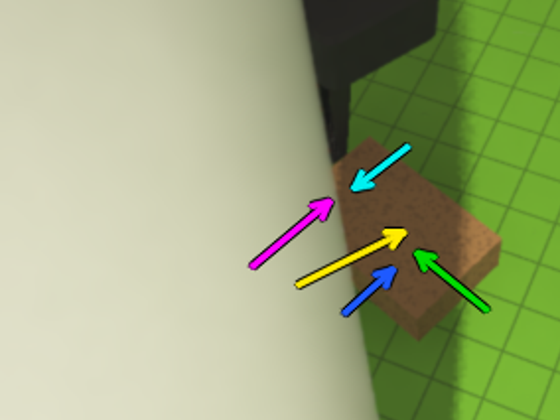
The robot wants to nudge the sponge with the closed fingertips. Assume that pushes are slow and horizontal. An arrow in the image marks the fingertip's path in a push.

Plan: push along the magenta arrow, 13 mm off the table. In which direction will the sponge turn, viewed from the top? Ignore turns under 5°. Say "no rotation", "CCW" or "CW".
CW
